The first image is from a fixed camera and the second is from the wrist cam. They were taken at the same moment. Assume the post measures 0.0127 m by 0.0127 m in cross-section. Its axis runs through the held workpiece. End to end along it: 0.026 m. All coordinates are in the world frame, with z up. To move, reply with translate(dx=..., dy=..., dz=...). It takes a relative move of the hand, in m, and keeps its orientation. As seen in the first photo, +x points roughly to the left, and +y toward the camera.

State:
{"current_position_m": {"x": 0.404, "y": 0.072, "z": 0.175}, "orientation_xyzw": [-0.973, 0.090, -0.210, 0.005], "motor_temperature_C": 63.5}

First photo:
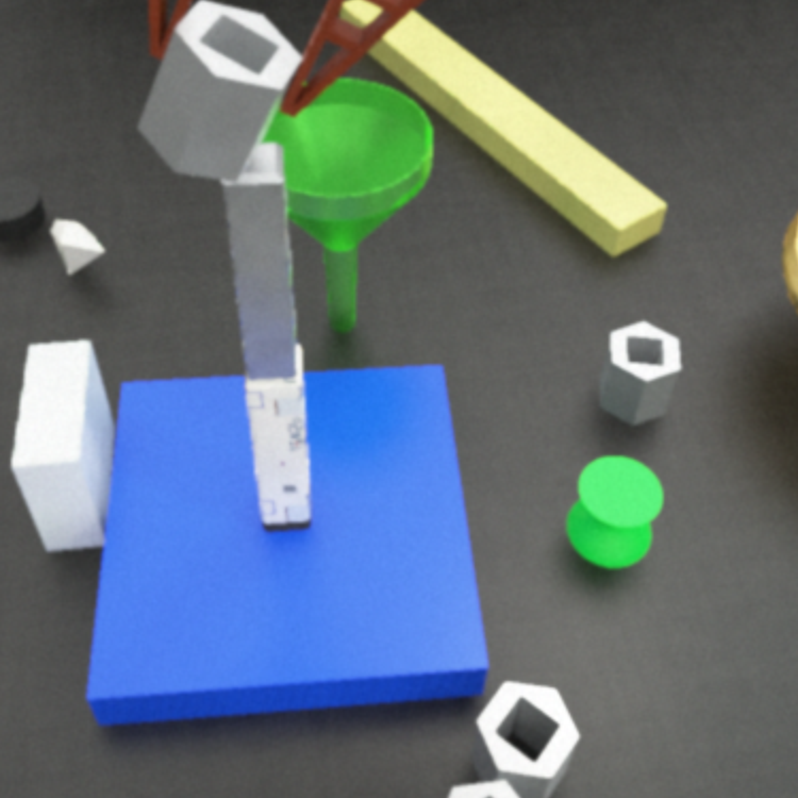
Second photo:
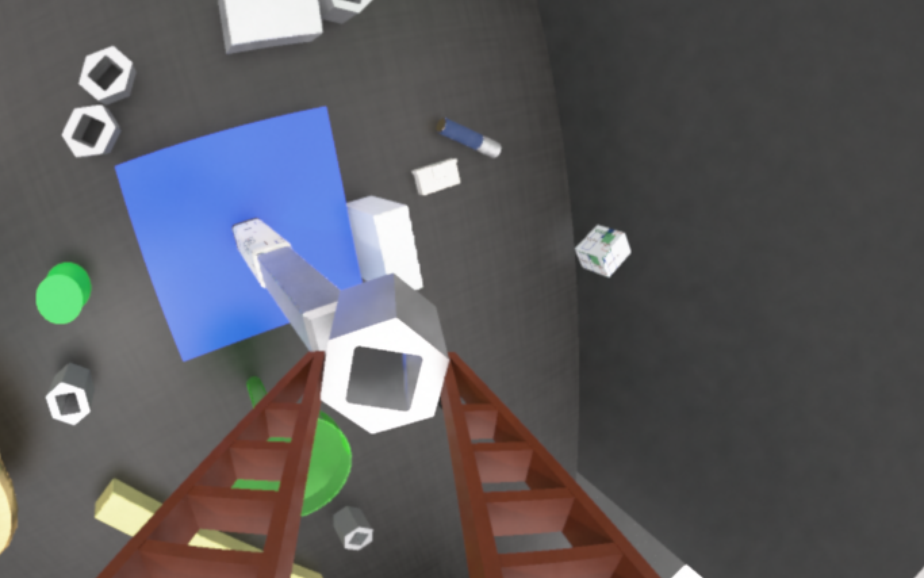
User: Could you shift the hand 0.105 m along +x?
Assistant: translate(dx=0.105, dy=0.000, dz=0.000)
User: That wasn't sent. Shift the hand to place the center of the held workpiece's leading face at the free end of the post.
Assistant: translate(dx=-0.011, dy=0.000, dz=-0.006)
